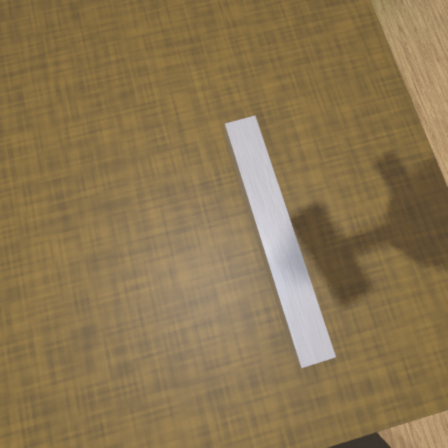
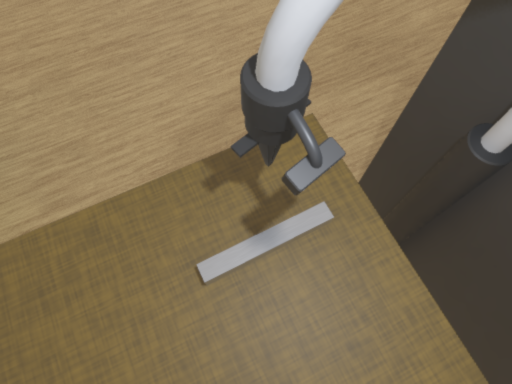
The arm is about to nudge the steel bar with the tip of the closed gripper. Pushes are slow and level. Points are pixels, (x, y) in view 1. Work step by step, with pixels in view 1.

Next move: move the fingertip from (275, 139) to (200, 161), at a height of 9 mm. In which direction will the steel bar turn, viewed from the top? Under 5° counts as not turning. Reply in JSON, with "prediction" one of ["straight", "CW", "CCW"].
Center of mass: (273, 234)
Looking along the push, its line passes 95 mm right of the center of mass.
Pushing on the right turns it counterclockwise.
Answer: {"prediction": "CCW"}
